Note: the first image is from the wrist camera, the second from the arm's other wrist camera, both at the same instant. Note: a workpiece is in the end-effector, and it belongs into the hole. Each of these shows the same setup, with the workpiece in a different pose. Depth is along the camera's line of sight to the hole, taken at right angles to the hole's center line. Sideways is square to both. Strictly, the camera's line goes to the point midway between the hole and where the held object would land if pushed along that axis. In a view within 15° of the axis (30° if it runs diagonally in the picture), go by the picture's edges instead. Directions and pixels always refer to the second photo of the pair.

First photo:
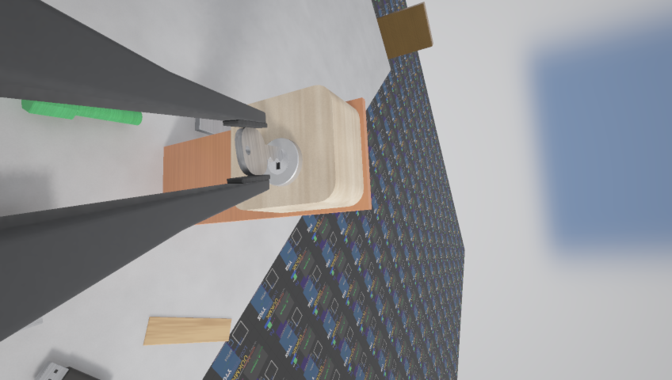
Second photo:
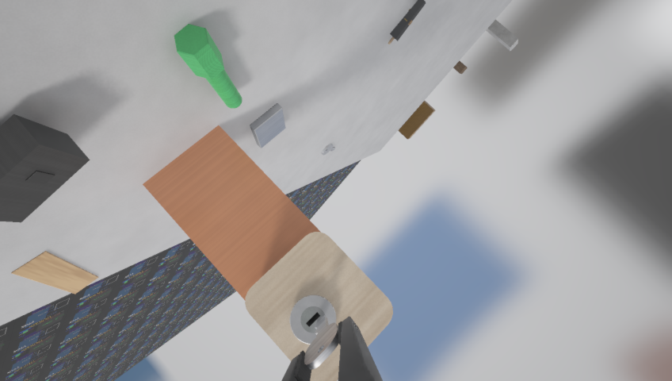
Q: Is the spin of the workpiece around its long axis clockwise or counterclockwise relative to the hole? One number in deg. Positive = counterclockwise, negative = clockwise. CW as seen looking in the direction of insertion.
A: +2
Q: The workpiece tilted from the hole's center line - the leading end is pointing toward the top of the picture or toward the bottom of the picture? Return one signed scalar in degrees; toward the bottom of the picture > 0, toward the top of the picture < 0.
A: -15
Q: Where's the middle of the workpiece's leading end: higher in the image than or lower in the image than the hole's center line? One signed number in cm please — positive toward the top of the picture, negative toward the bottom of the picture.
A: -0.03
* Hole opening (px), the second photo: [313, 319]

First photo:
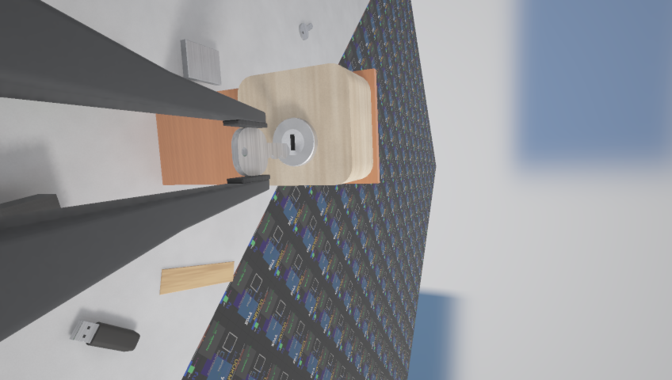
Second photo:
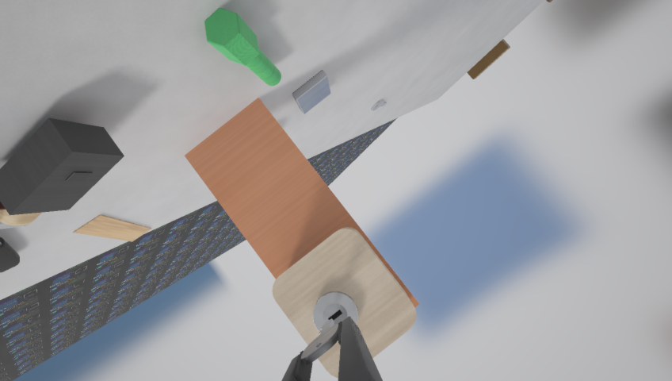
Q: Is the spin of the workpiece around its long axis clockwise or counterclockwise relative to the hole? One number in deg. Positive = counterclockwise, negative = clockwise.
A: 0
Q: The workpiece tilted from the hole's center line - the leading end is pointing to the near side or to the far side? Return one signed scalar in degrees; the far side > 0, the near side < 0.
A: 0
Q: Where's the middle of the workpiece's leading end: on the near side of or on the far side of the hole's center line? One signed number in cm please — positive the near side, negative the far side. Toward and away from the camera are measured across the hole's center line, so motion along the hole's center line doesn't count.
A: -0.36
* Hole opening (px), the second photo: [335, 315]

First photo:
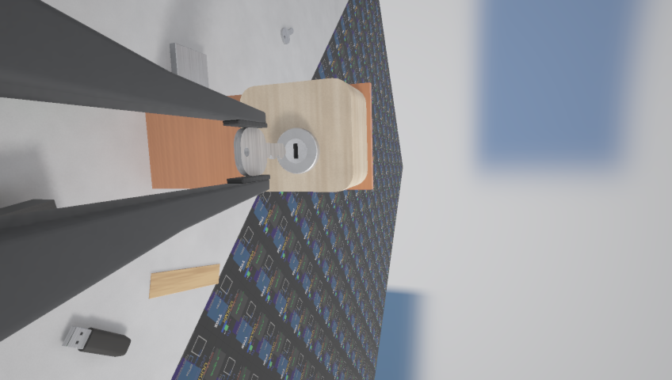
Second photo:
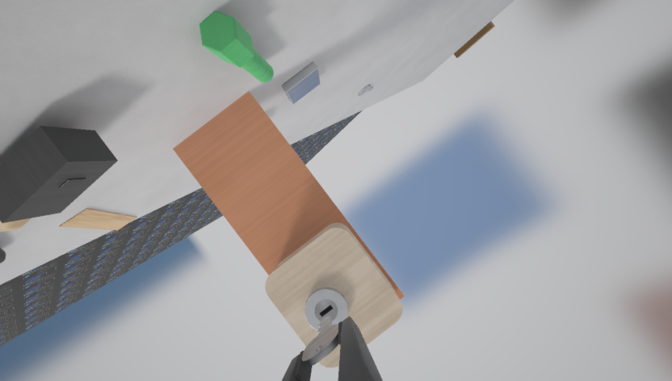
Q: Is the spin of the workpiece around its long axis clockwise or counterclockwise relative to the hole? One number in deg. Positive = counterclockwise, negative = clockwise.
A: 0
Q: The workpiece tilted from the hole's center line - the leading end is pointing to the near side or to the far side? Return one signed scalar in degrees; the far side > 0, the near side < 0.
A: 0
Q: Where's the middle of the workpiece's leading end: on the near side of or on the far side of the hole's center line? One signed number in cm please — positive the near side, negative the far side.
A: 0.00
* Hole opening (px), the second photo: [326, 310]

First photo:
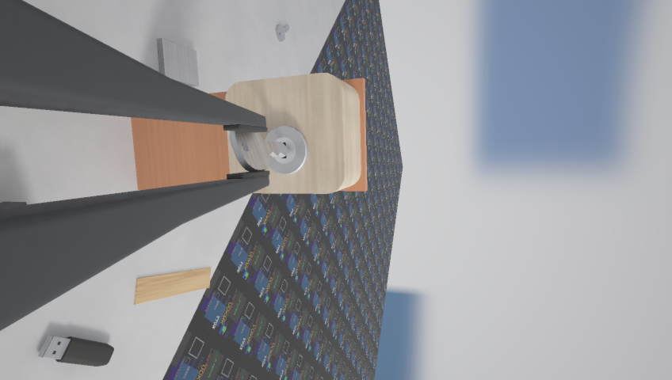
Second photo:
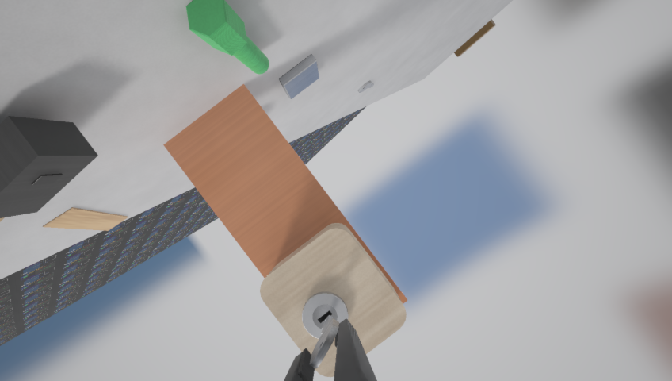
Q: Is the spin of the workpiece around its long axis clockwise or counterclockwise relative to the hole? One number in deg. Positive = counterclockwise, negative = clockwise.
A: +22
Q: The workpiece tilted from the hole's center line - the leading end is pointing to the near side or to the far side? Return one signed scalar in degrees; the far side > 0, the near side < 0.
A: +2
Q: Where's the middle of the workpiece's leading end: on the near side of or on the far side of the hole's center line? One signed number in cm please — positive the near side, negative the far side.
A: -0.13
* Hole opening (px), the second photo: [325, 316]

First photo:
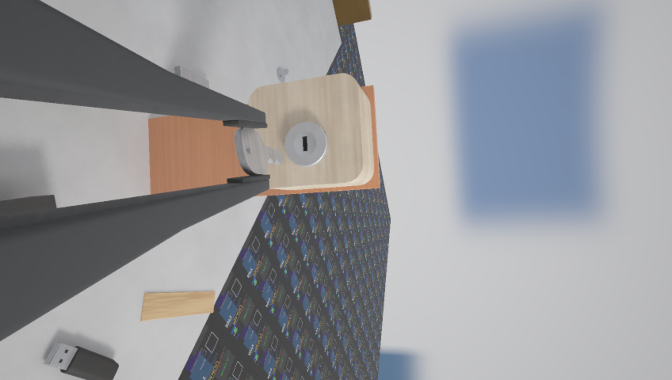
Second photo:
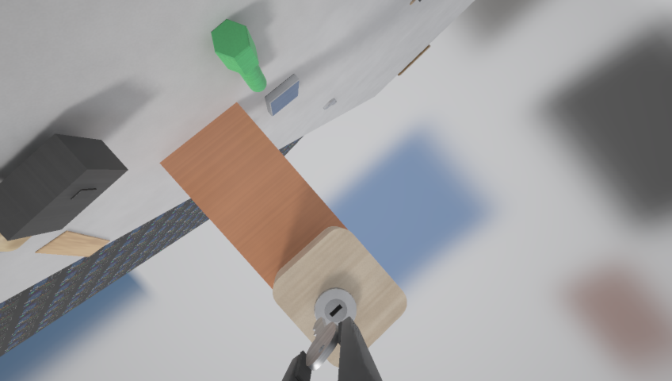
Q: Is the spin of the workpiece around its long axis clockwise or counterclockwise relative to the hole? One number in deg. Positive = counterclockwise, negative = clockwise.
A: +9
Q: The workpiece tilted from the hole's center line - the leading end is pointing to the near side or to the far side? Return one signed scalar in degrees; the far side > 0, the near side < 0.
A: -2
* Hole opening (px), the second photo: [335, 310]
